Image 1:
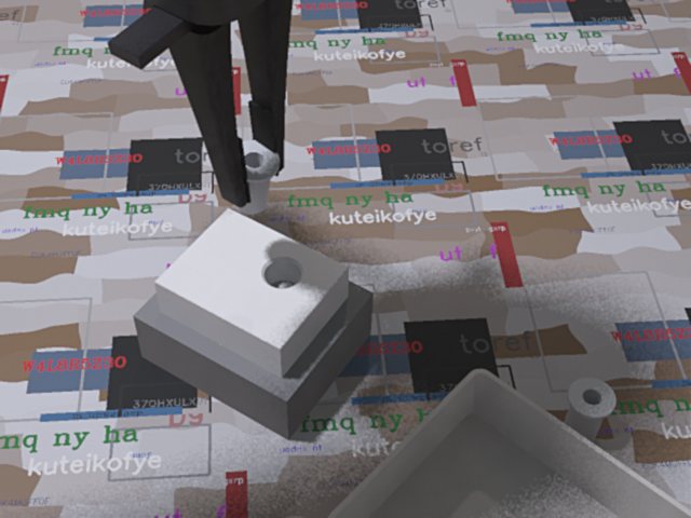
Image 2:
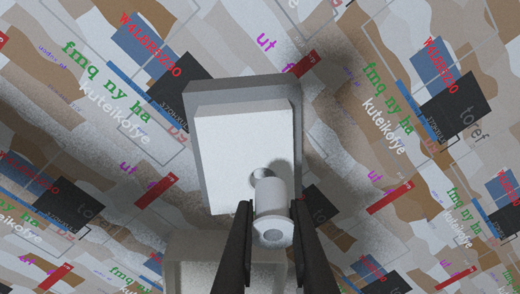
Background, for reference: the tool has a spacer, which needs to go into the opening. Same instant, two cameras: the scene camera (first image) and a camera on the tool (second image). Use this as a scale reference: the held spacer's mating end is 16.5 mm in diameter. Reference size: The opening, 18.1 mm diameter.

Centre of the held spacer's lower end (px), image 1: (250, 199)
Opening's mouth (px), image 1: (282, 272)
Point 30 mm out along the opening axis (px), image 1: (280, 230)
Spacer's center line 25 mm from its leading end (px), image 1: (253, 166)
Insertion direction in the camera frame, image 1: [-0.01, 0.66, 0.75]
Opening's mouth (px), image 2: (263, 180)
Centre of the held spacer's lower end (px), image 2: (270, 188)
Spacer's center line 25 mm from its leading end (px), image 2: (272, 227)
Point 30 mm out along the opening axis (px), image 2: (266, 208)
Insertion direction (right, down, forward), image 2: [-0.06, -0.44, 0.89]
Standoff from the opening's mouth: 37 mm
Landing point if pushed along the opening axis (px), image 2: (265, 155)
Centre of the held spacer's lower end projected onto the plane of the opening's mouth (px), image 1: (253, 253)
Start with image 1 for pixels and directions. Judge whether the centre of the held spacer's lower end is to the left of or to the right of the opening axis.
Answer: Left
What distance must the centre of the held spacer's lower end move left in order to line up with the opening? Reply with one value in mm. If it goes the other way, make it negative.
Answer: -13
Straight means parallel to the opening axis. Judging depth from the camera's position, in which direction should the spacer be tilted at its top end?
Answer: Away from the camera's position
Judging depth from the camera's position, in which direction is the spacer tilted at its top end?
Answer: Toward the camera's position
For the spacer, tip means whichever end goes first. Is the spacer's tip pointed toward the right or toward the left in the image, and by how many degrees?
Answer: Toward the left, 6°
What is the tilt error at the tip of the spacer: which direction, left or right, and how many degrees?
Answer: Left, 6°
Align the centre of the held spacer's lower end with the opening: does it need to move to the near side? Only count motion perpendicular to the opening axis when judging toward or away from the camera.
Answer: Yes
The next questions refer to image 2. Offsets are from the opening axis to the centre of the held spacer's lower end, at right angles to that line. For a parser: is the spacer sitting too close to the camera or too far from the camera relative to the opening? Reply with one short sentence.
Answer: It is too close to the camera.
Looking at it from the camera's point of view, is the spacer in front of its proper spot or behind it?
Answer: front
